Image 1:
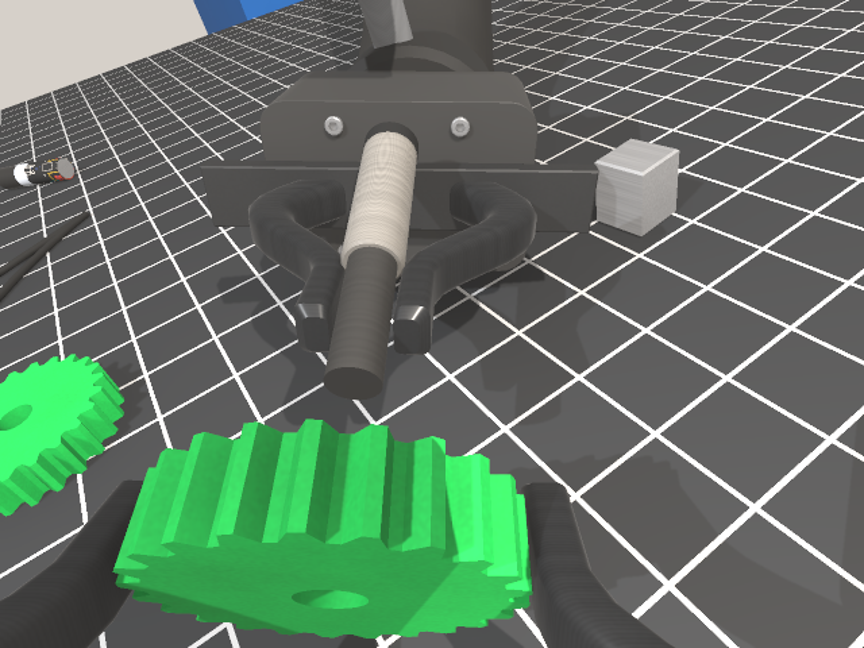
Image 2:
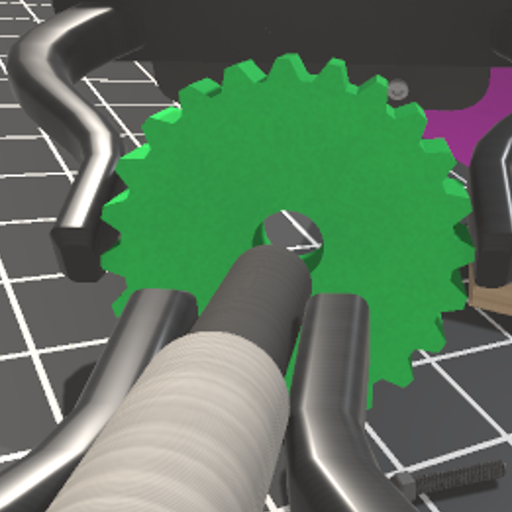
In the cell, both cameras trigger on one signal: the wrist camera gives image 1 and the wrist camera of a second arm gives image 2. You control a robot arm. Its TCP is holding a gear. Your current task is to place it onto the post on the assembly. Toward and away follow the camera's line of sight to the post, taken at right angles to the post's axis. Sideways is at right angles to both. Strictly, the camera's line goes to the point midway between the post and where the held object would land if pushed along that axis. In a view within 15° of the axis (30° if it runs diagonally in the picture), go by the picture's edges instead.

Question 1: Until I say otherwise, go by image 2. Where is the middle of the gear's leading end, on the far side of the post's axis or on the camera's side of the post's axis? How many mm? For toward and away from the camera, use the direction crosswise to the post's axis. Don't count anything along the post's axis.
2 mm to the far side
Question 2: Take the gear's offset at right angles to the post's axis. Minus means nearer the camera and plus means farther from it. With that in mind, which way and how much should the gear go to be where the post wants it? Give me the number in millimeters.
-2 mm
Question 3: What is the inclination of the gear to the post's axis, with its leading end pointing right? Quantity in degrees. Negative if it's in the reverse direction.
1
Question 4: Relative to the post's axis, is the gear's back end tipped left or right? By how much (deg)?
1° left
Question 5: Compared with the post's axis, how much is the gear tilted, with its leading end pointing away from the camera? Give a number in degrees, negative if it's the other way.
-2
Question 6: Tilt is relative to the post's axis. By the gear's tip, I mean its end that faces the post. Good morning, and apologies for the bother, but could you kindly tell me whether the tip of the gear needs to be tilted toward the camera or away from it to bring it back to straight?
Away
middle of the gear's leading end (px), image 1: (341, 508)
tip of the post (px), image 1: (353, 384)
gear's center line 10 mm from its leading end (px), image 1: (332, 578)
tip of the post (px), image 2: (269, 285)
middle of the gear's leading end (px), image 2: (287, 246)
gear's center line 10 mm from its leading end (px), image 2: (295, 228)
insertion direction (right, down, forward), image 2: [-0.02, 0.11, -0.99]
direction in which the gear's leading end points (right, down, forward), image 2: [0.01, 0.09, -1.00]
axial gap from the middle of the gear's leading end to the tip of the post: 21 mm
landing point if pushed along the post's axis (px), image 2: (263, 298)
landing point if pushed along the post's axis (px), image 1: (359, 389)
